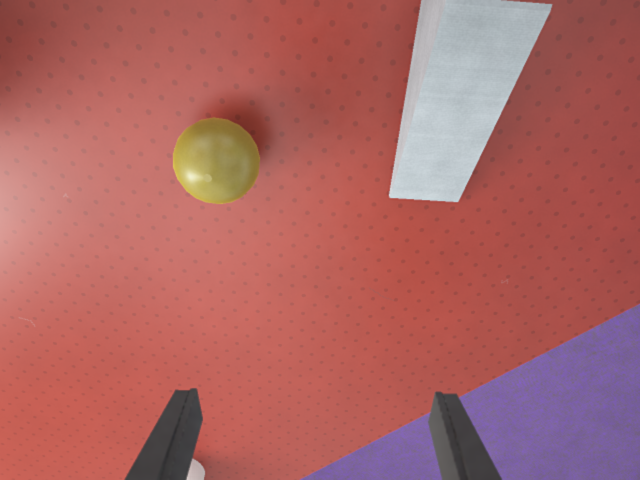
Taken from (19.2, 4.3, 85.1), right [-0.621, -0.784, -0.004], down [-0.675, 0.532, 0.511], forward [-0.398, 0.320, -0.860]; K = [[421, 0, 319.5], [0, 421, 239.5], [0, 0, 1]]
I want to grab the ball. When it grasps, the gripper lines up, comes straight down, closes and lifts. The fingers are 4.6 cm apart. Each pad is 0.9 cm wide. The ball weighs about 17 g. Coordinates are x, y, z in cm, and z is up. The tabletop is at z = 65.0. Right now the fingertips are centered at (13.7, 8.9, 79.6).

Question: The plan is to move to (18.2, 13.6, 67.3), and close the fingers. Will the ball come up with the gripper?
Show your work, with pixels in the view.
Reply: Open fingertips: (120, 159) and (224, 161)
Their height above the table: 2.3 cm
Way in: a finger hits the ball at (218, 176).
Answer: No.
